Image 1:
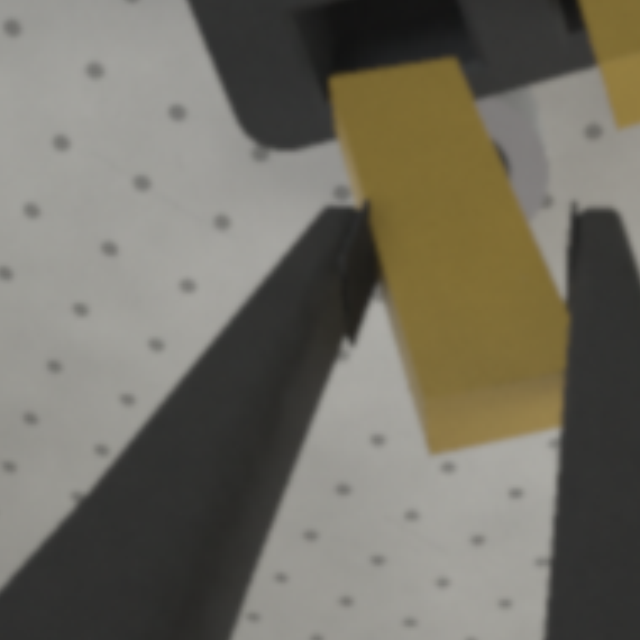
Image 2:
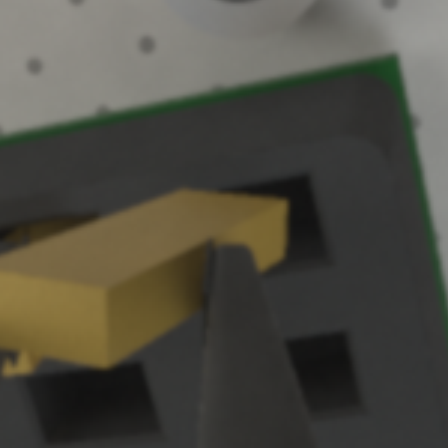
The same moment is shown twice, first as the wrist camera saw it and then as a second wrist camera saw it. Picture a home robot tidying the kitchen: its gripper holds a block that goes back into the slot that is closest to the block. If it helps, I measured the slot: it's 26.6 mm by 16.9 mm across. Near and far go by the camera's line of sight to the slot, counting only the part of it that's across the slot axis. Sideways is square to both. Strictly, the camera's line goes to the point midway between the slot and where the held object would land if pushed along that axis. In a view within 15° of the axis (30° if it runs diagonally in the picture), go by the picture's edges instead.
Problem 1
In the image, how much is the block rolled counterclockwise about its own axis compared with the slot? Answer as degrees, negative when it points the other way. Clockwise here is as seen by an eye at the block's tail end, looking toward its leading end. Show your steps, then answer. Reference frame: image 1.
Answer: Across its leading end, its midline runs from [332, 104] to [456, 84]
Matched to the slot, that would run from [335, 116] to [453, 72]
So it's rolled about 14° clockwise
Answer: -14
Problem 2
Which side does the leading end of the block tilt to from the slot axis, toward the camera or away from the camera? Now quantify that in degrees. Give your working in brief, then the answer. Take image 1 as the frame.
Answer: Leading end at [394, 94]
50 mm back along its center line: [471, 309]
If it were straight, that would be at [386, 276]
The difference has a component of 35.9 px away from the camera
At about 6.6 px/mm, that's 35.9 / 6.6 = 5.4 mm
Its tail end leans asin(5.4 / 50) = 6° that way, so its leading end points toward the camera
Answer: toward, 6°
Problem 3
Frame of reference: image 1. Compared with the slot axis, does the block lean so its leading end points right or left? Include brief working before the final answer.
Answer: Leading end at [394, 94]
50 mm back along its center line: [471, 309]
If it were straight, that would be at [386, 276]
The difference has a component of 88.9 px right
At about 8.08 px/mm, that's 88.9 / 8.08 = 11.0 mm
Its tail end leans asin(11.0 / 50) = 13° that way, so its leading end points left
Answer: left
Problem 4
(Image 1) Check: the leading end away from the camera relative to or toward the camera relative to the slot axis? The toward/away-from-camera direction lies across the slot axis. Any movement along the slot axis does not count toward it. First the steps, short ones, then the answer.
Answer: Image 1: leading end at [394, 94], slot at [384, 40]
Image 2: leading end at [233, 222], slot at [249, 230]
Let g be the gap along the axis, d the offset away from image 1's camera, and s the offset to the right in image 1
s ≈ 2.2 mm
In image 1 it looks 8.2 mm out along the axis: 0.4 g + 0.91 d - 0.01 s = 8.2
In image 2 it looks -0.1 mm out along the axis: 0.37 g - 0.9 d + 0.24 s = -0.1
Solving: g = 9.8 mm, d = 4.7 mm
Answer: away
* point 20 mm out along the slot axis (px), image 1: [380, 95]
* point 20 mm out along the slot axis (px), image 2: [231, 269]
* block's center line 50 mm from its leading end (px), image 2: [102, 285]
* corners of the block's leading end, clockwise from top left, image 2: [183, 189], [286, 200], [284, 256], [181, 243]
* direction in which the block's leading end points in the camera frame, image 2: [0.36, -0.09, 0.93]
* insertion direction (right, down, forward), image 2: [0.16, -0.24, 0.96]
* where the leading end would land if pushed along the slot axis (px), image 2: [241, 205]
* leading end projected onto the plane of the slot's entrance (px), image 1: [396, 67]
